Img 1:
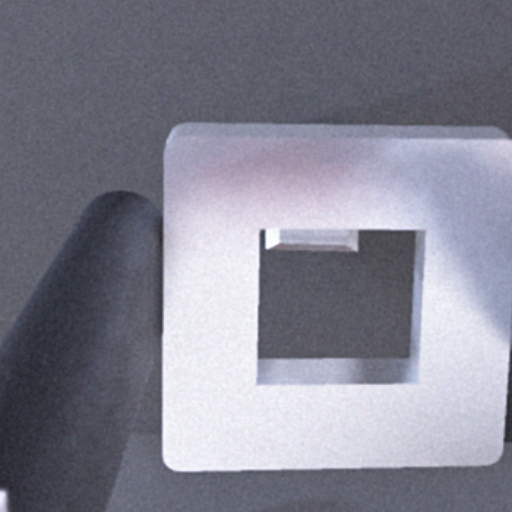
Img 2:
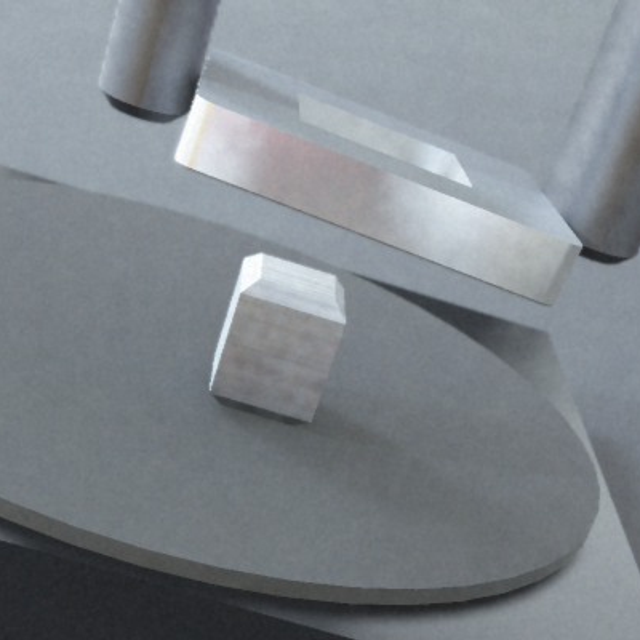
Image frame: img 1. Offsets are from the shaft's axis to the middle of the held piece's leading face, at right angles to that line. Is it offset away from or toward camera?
Away
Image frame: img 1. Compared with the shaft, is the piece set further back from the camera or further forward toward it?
Further back
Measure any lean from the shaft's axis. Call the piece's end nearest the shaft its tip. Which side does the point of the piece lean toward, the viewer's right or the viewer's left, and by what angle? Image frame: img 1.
The viewer's left, 4°
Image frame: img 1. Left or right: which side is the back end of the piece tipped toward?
Right
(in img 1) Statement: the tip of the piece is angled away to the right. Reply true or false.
false
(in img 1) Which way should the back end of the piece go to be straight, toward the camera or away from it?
Away from the camera, by 4°.
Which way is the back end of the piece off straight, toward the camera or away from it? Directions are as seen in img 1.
Toward the camera, by 4°.
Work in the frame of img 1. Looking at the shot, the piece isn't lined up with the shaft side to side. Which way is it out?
Right
